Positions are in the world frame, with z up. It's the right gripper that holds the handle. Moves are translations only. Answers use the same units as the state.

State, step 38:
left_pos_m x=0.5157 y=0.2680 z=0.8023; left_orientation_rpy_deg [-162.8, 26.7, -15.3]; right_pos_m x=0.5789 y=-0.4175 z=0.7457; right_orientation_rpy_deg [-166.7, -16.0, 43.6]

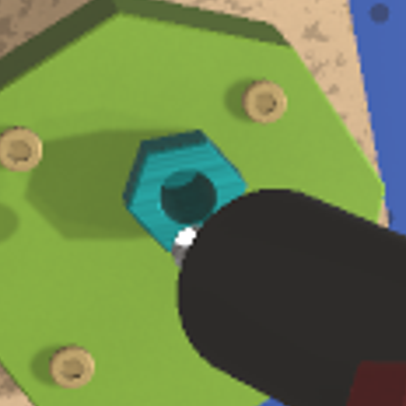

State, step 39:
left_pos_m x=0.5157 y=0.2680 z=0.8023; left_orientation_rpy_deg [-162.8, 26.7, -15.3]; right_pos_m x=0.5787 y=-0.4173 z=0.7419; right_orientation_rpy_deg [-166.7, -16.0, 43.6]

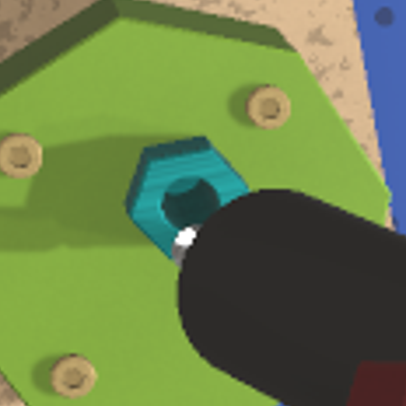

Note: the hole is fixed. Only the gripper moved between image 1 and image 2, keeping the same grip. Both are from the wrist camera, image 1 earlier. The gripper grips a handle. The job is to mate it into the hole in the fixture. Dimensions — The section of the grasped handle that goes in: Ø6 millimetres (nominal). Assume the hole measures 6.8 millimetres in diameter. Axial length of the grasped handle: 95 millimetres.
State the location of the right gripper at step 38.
x=0.5789 y=-0.4175 z=0.7457
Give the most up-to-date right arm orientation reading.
[-166.7, -16.0, 43.6]
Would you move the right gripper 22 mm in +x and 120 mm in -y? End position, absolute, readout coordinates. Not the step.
x=0.6007 y=-0.5373 z=0.7419
